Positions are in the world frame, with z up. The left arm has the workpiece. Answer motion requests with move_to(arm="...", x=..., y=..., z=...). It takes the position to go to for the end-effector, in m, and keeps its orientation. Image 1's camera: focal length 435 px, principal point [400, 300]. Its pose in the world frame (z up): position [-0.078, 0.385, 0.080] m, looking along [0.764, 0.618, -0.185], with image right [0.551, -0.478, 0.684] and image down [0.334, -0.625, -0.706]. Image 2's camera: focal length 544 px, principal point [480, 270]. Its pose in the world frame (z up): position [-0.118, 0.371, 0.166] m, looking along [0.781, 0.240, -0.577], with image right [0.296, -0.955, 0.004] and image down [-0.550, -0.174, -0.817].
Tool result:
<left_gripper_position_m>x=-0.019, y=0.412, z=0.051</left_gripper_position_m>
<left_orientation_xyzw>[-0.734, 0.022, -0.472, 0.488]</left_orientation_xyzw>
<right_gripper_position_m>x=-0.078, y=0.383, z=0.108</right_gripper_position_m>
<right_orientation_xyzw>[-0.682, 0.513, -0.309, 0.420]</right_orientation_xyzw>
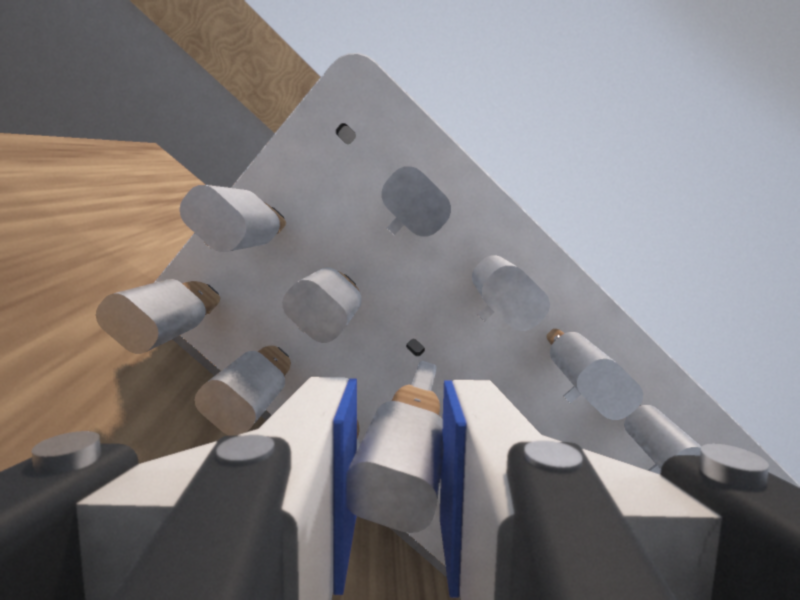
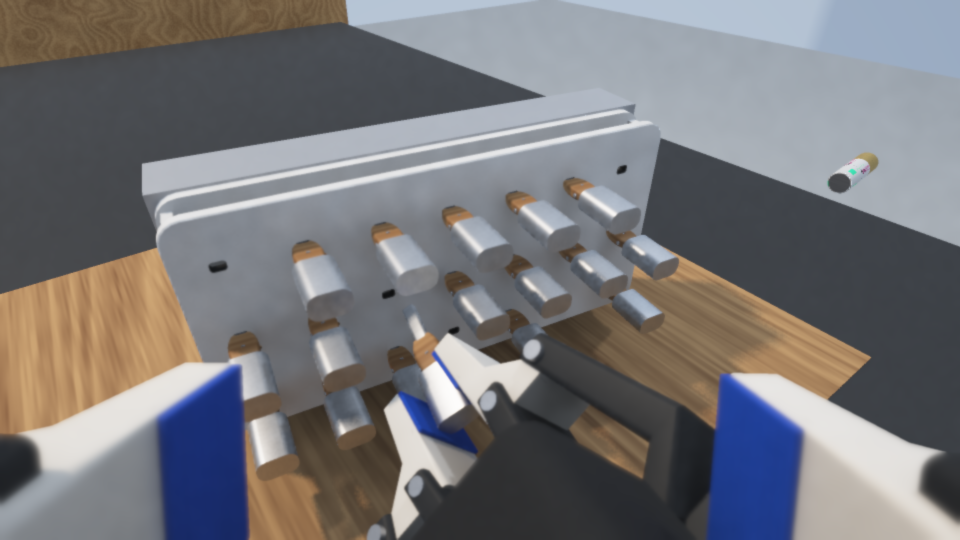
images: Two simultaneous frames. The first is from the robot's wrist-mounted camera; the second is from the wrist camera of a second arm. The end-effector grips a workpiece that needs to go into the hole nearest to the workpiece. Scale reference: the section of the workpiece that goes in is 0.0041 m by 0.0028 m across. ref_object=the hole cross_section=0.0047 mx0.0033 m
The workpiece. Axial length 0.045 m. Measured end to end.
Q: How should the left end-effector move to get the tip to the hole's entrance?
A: move_to(arm="left", x=-0.012, y=0.422, z=0.050)
